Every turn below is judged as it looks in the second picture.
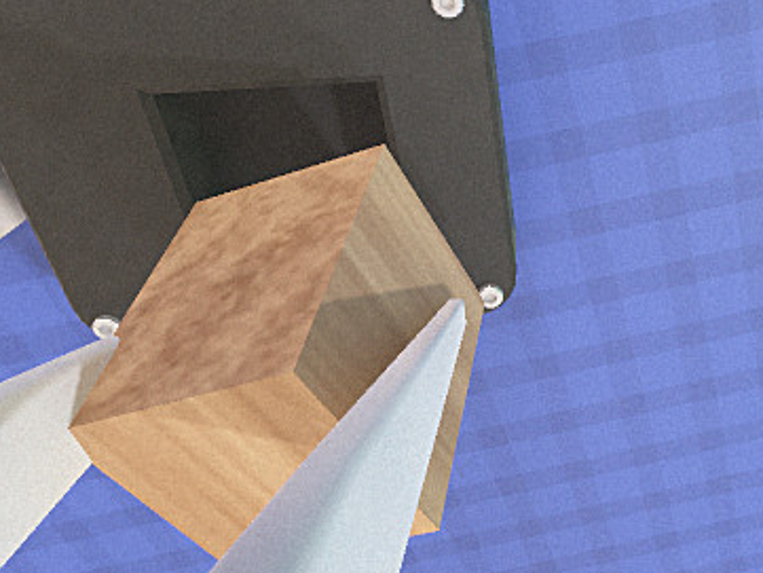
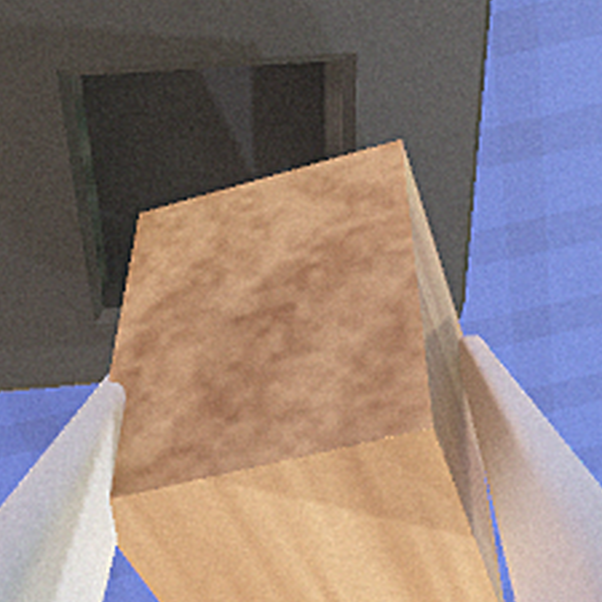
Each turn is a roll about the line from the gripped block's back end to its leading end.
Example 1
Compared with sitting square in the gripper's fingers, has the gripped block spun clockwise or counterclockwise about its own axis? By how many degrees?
Counterclockwise, 18°
